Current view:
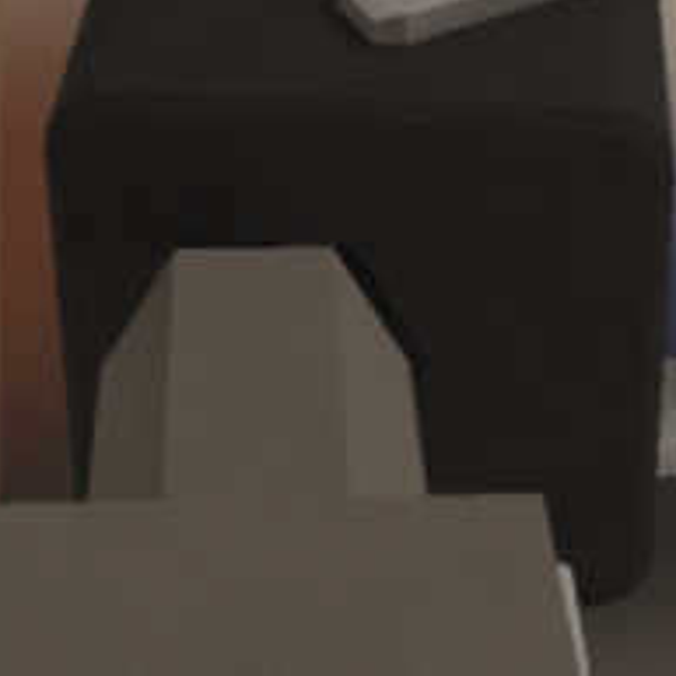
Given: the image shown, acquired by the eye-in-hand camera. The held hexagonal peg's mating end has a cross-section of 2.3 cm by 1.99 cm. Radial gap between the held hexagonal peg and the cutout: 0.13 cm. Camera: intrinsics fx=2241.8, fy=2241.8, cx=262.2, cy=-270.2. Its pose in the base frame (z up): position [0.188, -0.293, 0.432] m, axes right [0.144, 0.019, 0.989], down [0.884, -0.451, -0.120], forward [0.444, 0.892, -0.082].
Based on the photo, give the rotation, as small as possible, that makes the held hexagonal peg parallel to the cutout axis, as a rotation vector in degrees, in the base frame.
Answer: [8, -1, 8]
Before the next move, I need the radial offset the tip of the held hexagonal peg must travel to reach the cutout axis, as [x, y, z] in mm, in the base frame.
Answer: [7.9, -0.1, -1.0]
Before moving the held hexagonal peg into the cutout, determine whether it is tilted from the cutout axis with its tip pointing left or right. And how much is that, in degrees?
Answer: Left, 6°
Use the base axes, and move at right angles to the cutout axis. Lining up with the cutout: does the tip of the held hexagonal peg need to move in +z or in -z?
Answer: -z
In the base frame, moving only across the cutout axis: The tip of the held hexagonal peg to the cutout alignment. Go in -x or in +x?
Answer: +x
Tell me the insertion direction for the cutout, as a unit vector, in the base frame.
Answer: [0.02, 1.00, 0.09]
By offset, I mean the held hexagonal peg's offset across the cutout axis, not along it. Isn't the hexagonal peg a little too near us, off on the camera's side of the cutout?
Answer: Yes
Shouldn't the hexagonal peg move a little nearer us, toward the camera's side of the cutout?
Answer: No
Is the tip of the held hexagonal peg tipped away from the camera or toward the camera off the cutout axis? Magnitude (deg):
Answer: Away, 10°
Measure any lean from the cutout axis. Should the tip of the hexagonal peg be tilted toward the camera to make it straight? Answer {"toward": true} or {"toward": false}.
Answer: {"toward": true}
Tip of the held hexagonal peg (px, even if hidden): (255, 357)
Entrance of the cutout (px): (270, 353)
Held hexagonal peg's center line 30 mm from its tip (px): (258, 627)
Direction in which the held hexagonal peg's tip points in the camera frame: [-0.01, -0.29, 0.96]
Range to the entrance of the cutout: 18.8 cm
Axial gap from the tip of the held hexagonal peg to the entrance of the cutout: 10 mm
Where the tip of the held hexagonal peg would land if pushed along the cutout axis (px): (268, 274)
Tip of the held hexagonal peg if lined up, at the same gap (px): (257, 438)
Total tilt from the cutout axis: 12°
